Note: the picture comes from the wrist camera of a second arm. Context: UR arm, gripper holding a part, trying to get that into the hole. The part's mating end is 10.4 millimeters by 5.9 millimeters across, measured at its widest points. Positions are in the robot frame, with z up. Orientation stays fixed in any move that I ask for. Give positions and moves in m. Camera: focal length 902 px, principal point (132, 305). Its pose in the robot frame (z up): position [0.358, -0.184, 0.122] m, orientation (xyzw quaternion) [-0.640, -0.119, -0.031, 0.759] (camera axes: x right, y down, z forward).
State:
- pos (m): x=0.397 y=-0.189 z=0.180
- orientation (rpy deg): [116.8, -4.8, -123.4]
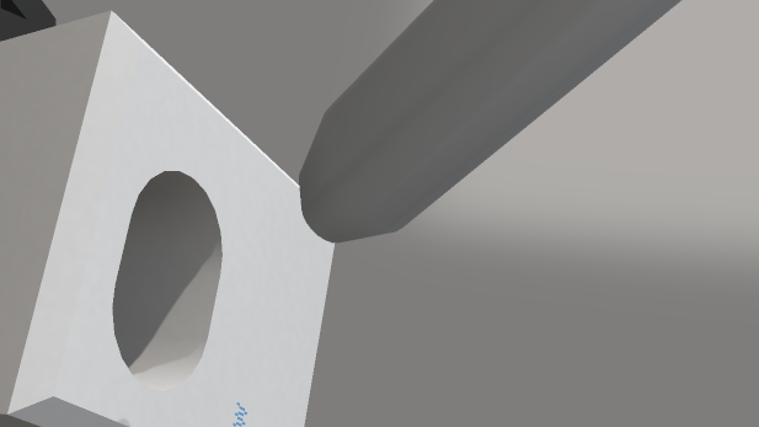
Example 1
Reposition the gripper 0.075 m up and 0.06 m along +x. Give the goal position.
x=0.457 y=-0.189 z=0.255
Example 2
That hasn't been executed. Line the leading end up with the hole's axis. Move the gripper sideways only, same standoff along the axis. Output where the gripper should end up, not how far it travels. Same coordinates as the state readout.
x=0.397 y=-0.190 z=0.175
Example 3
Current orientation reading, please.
[116.8, -4.8, -123.4]
